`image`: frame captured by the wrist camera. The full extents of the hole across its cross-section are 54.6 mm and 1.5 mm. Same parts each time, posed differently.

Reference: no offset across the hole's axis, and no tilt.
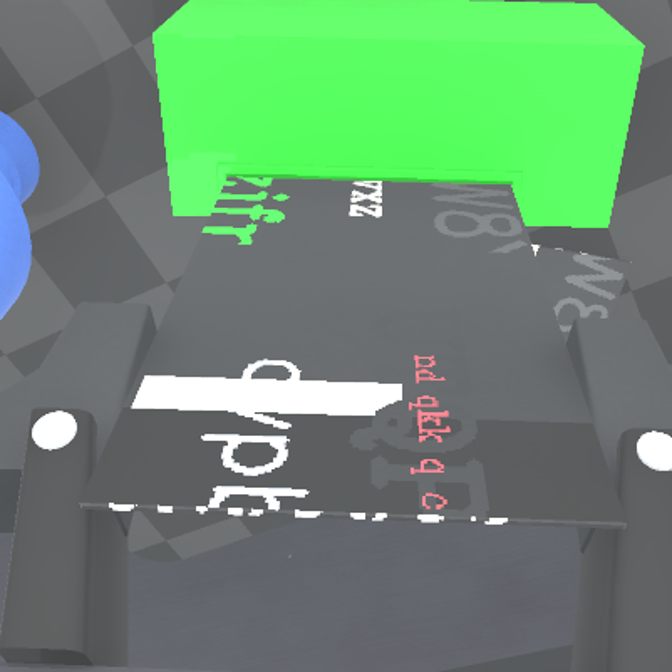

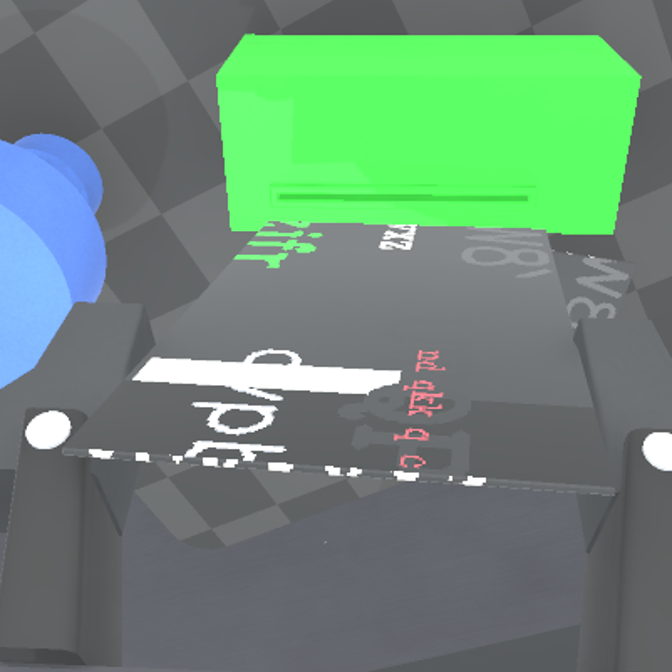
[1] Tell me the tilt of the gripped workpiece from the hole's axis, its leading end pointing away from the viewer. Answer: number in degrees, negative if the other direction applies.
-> 9
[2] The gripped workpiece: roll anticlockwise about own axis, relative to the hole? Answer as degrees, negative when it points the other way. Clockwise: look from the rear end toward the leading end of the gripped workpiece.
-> 1
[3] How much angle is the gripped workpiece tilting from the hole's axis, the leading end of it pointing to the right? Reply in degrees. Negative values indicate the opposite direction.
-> 6

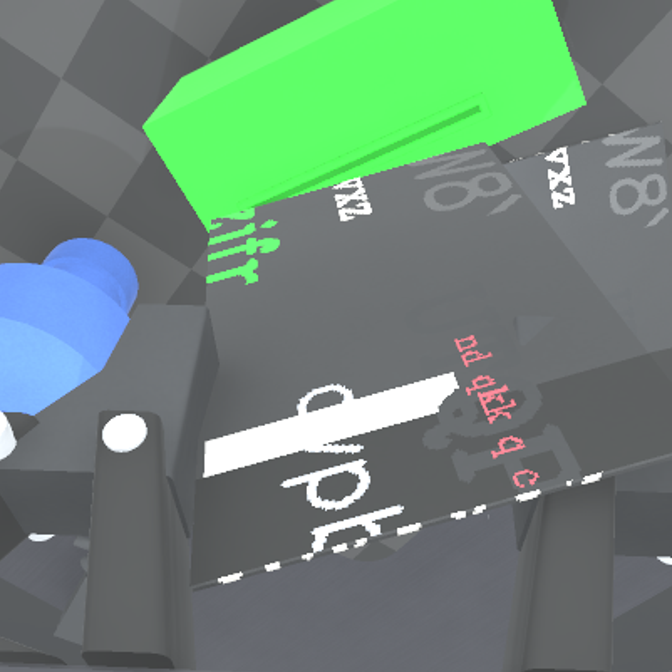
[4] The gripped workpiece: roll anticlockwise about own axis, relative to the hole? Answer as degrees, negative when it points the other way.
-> -12
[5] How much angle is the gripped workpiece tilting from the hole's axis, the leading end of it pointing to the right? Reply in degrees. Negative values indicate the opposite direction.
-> -9
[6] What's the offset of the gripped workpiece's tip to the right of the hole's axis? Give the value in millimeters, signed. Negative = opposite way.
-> -2.1

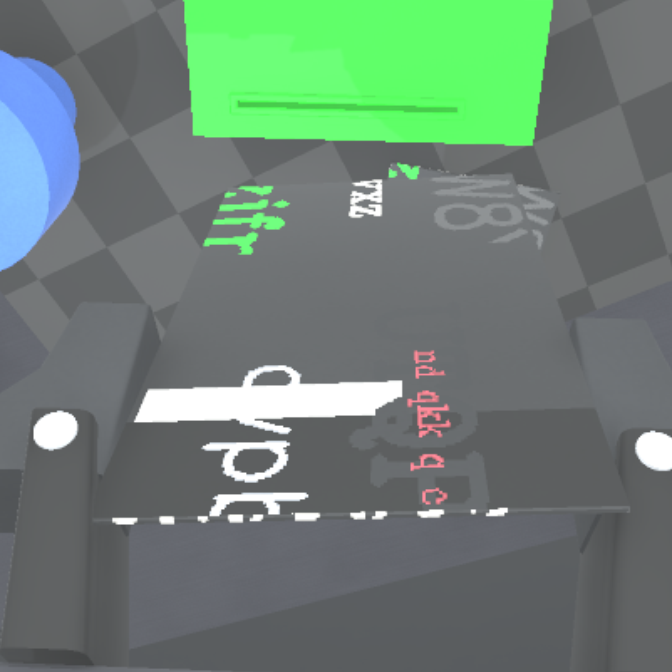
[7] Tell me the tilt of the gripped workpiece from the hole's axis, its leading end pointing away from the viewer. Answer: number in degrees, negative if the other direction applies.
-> -2
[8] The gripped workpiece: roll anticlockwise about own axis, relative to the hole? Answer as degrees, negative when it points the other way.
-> 5
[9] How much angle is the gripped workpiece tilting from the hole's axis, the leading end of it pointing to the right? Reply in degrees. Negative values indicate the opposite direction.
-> 2
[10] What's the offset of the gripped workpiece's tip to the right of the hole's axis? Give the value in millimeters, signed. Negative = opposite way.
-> 4.6

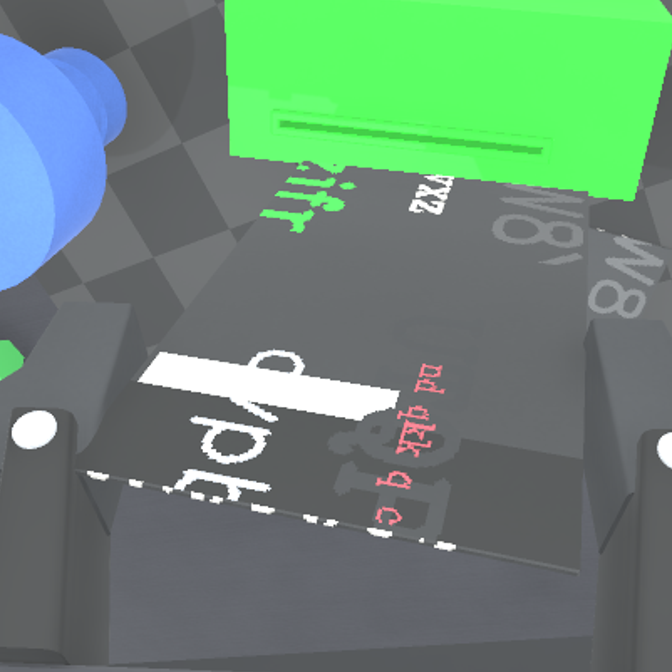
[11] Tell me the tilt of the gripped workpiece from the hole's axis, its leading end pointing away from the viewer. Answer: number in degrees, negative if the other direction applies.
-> -3
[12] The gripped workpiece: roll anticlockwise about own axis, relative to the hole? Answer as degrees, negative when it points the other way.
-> 2
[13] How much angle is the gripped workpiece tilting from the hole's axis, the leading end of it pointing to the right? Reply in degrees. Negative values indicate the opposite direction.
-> 3
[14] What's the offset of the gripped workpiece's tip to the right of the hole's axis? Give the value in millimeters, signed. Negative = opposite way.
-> 8.7

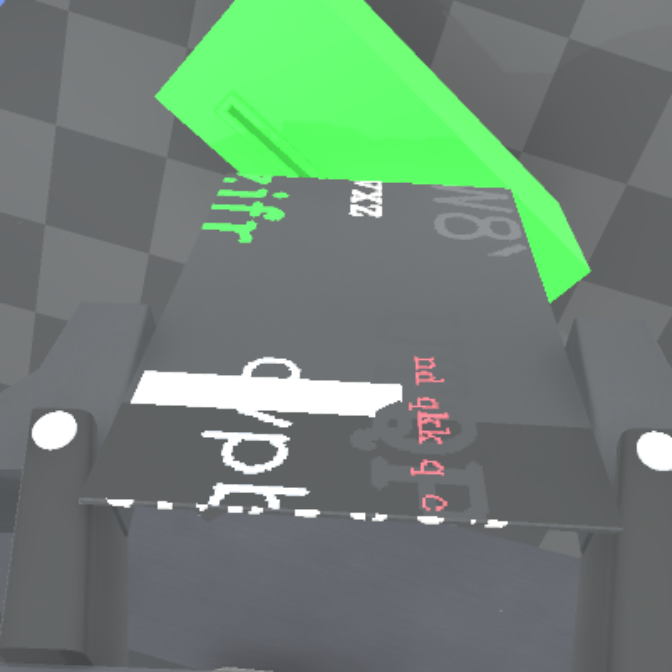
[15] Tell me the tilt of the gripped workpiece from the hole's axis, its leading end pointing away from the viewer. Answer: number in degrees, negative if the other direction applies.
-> -2
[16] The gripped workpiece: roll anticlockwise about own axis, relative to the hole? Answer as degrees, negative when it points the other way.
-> 41
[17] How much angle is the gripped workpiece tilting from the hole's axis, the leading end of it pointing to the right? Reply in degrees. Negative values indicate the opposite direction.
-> -1
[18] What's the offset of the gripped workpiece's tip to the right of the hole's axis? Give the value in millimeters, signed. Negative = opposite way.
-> 5.8
